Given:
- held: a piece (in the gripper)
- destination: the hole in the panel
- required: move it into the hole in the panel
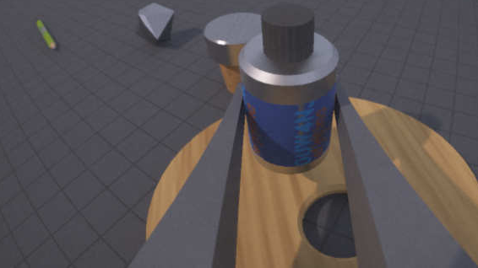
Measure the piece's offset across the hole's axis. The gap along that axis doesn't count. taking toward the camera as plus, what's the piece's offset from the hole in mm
-23.0 mm
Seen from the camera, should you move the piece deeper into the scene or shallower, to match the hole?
Shallower
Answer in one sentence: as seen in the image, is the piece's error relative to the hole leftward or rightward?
Its error is leftward.
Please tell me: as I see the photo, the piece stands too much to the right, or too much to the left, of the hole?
Too much to the left
